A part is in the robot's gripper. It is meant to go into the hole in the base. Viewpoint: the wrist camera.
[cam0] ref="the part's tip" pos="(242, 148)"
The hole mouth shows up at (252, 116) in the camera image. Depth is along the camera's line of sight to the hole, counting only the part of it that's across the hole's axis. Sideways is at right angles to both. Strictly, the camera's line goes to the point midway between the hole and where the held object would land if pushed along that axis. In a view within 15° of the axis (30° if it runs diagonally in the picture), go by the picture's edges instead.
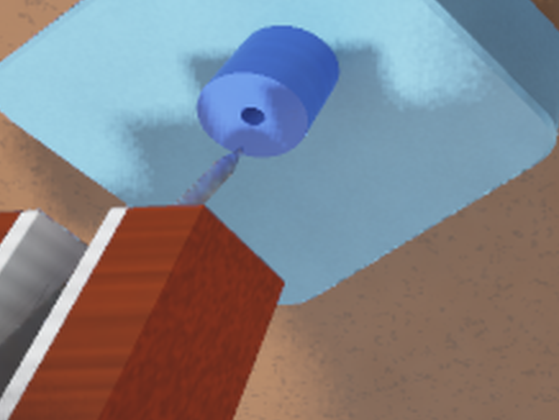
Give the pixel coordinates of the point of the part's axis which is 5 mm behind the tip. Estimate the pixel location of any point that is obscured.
(217, 174)

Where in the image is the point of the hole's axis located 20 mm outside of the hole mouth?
(157, 248)

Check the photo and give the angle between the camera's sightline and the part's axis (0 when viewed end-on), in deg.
46°

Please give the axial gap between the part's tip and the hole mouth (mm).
1 mm

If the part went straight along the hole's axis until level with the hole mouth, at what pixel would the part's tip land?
(247, 141)

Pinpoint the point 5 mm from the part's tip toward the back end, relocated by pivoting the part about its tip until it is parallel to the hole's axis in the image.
(221, 178)

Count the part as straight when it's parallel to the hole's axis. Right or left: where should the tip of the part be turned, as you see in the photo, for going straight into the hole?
left

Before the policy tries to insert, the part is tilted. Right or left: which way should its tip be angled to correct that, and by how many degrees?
Left, 7 degrees

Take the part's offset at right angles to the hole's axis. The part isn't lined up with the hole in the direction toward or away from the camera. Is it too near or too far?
Too far

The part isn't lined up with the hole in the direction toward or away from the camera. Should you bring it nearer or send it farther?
Nearer
